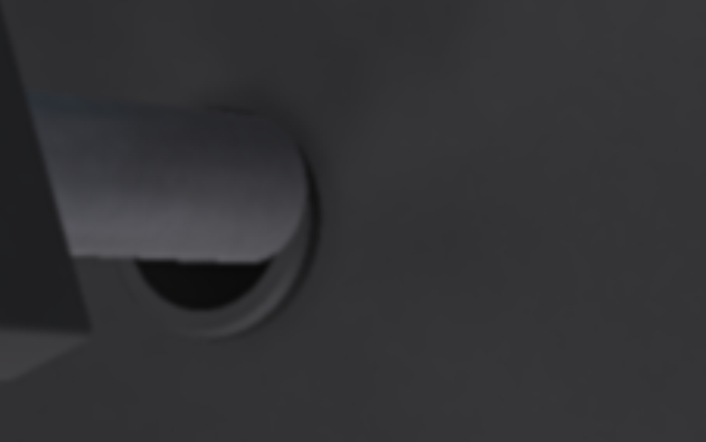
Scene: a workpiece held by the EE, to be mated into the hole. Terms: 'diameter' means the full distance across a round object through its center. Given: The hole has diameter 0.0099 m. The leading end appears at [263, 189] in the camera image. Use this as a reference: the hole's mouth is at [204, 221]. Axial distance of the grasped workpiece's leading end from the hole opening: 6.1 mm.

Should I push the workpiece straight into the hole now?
No. Tilt the workpiece's rear end 5.0 degrees toward the top of the picture and 7.6 degrees nearer to the camera, pivoting on its leading end. Move the workpiece 2.3 mm toward the bottom of the picture and 7.6 mm further from the camera. Then slide it straight in.
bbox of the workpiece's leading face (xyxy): [224, 137, 303, 241]
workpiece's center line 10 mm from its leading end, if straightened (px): [142, 164]
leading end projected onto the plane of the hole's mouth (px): [330, 203]
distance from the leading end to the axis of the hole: 7.9 mm
